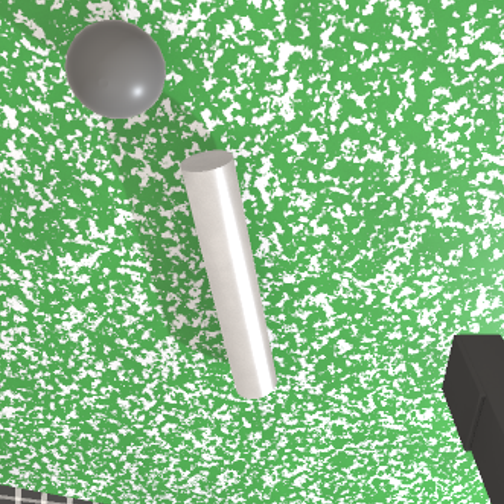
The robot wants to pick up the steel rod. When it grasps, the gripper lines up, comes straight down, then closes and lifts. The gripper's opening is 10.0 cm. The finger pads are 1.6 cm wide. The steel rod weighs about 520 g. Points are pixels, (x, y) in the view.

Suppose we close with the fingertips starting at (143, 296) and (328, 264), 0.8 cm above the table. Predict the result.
It's held firmly, and lifts cleanly.
